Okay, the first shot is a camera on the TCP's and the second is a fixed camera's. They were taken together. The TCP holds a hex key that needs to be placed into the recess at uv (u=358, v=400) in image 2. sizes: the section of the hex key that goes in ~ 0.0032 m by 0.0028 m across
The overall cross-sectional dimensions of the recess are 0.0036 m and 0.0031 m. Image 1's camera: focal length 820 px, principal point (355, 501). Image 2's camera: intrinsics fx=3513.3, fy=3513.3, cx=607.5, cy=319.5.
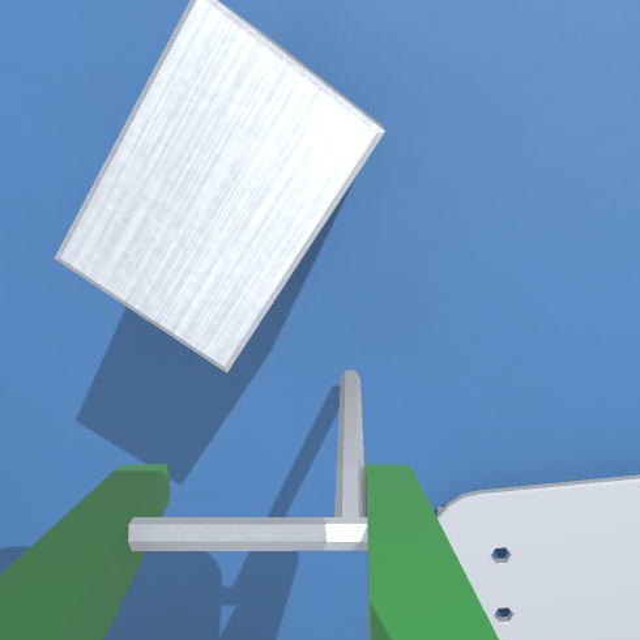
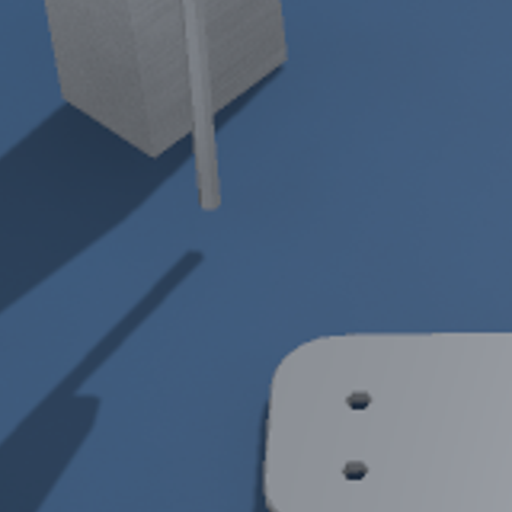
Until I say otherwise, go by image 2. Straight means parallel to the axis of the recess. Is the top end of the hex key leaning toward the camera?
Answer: No
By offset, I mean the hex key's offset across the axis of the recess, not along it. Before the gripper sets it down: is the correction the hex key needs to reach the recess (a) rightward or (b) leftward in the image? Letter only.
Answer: a
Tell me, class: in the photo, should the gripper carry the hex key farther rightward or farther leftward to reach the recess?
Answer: It should carry it farther rightward.
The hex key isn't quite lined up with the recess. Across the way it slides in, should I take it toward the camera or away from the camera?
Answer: toward
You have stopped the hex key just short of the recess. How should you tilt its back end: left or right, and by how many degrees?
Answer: Left, 2.2°
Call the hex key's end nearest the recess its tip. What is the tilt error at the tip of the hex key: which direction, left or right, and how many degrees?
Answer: Left, 2.2°
